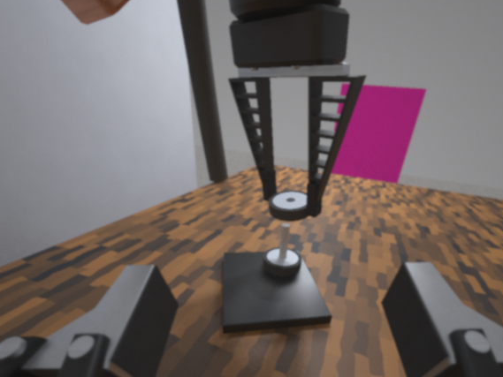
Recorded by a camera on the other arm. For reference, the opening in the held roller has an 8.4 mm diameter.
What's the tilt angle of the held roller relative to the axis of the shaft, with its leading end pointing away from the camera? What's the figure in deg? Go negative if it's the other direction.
9
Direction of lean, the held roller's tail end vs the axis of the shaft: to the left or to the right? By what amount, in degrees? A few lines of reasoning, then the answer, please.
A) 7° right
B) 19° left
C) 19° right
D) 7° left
Leading end at (291, 210)
10 mm back along its center line: (290, 200)
If it were straight, that would be at (292, 200)
The difference has a component of 1.4 px to the left
At about 1.11 px/mm, that's 1.4 / 1.11 = 1.3 mm
Its tail end leans asin(1.3 / 10) = 7° that way, so its leading end points to the right
Answer: D
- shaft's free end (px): (285, 225)
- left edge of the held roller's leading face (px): (269, 210)
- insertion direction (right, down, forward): [-0.09, 0.88, 0.47]
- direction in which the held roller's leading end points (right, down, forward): [0.05, 0.80, 0.59]
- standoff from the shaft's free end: 16.5 mm
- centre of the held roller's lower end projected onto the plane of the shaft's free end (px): (289, 226)
